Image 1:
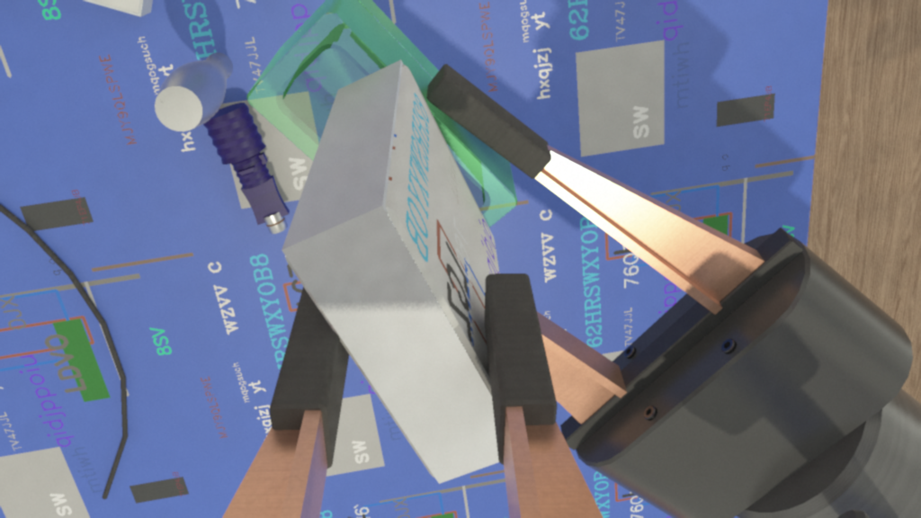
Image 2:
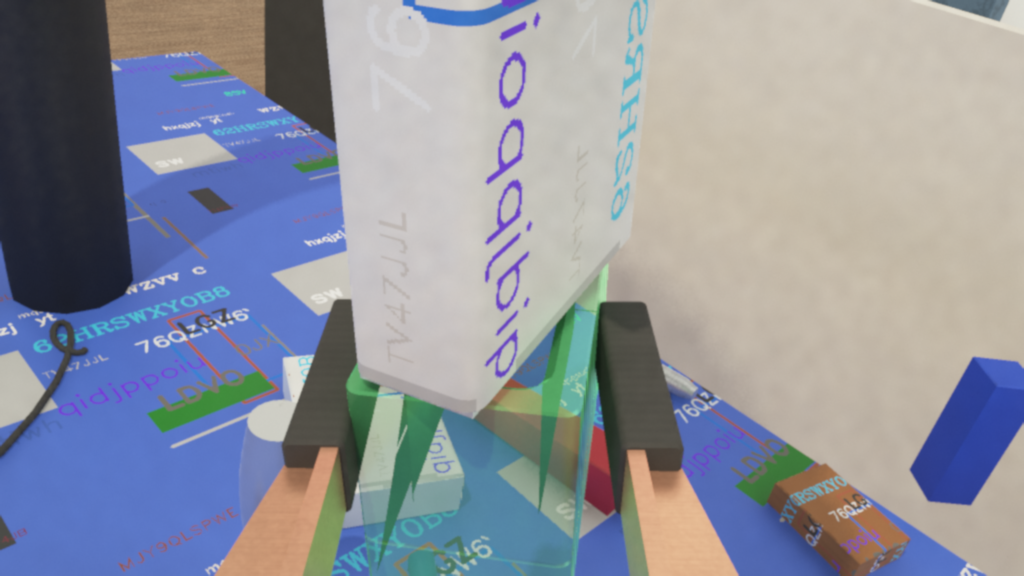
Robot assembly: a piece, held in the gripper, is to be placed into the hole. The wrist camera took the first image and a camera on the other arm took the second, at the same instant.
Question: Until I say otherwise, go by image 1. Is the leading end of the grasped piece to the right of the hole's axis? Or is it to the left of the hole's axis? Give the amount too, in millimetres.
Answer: right, 9.6 mm

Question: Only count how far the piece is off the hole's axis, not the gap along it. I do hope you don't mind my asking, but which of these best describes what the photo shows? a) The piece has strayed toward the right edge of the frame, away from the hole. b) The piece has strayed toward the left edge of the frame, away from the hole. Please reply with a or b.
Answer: a

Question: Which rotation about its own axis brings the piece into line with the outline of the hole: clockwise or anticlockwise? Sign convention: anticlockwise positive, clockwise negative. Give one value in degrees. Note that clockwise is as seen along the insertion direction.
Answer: 17.9

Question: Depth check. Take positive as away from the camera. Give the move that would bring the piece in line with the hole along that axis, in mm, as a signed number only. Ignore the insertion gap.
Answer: -4.0

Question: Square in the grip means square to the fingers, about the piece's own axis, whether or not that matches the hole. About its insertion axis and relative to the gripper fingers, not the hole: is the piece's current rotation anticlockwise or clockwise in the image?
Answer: anticlockwise

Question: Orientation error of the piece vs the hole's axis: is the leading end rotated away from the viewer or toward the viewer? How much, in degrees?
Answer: away, 0.7 degrees

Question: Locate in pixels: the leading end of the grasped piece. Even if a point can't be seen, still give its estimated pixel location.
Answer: (420, 171)

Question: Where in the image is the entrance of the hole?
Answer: (387, 152)

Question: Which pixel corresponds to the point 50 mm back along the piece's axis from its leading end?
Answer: (418, 262)

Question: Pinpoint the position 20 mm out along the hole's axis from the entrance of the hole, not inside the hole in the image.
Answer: (382, 183)

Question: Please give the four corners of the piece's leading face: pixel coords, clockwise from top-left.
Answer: (339, 91), (401, 61), (493, 243), (437, 266)

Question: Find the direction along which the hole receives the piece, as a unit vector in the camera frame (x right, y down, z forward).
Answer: [-0.02, -0.51, 0.86]

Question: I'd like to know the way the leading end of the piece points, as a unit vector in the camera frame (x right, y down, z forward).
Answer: [-0.03, -0.50, 0.87]

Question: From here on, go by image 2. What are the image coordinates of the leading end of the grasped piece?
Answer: (511, 298)

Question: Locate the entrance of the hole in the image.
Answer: (504, 271)

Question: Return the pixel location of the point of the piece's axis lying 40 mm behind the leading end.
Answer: (517, 54)

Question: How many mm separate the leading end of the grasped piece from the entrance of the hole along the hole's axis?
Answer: 0.8 mm

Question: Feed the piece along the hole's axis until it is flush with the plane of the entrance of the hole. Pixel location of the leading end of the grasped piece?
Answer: (511, 302)

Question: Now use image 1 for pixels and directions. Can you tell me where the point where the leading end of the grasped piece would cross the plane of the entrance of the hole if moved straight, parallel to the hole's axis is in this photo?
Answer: (420, 170)
